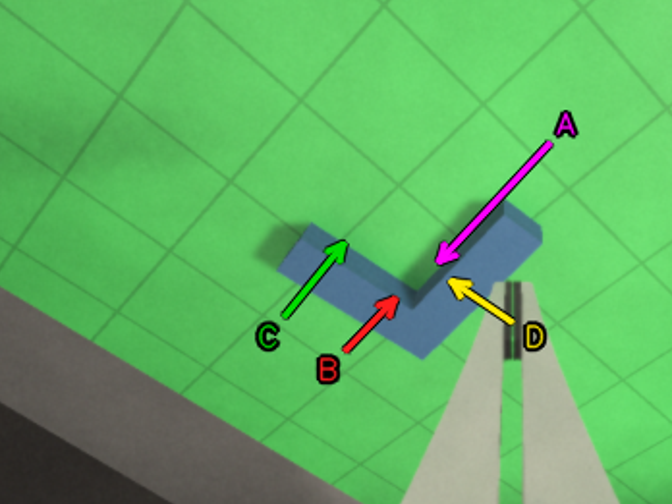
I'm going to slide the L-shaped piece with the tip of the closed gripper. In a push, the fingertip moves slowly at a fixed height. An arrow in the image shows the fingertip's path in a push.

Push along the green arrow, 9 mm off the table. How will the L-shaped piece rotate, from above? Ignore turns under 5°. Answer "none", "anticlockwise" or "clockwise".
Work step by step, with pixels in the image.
The push goes from (285, 315) to (343, 244).
In the image, it goes mostly up.
The center of mass is at (416, 282).
The push's line passes left of the center of mass.
Pushing up, left of the center of mass, turns it clockwise.
Answer: clockwise
